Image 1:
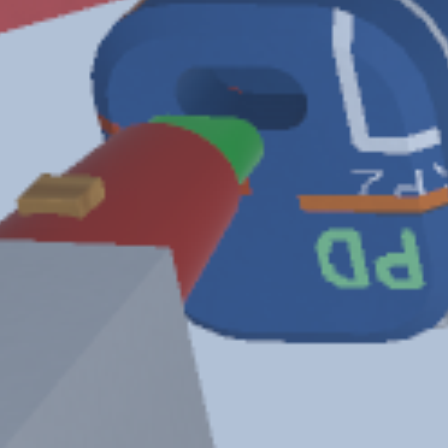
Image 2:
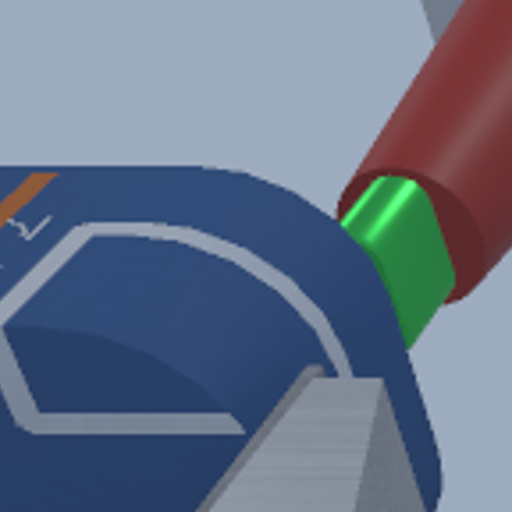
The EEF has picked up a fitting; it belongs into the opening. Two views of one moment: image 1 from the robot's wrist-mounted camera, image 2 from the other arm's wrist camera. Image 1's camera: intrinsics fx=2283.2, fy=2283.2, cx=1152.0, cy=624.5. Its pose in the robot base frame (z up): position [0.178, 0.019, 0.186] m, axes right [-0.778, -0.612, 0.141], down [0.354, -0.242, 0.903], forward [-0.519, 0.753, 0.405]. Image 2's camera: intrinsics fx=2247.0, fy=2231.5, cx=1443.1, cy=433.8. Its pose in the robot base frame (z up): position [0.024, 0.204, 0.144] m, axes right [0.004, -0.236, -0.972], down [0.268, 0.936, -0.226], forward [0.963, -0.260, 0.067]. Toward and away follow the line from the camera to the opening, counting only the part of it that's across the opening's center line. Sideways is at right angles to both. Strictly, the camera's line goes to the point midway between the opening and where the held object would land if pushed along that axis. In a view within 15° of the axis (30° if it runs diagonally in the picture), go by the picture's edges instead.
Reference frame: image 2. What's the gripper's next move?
Turn the fitting 2° counterclockwise, as seen from its tail end. Then push it straight in.
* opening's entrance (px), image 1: (241, 98)
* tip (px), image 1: (205, 139)
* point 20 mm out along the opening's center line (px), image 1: (132, 222)
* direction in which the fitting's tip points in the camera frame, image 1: [0.01, -0.57, 0.82]
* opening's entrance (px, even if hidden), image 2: (312, 369)
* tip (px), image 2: (364, 300)
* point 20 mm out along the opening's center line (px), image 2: (454, 181)
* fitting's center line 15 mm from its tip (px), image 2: (464, 167)
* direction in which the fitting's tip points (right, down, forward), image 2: [0.00, 0.57, -0.82]
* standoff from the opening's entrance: 6.9 mm
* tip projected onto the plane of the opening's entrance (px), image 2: (311, 371)
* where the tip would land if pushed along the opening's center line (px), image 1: (240, 99)
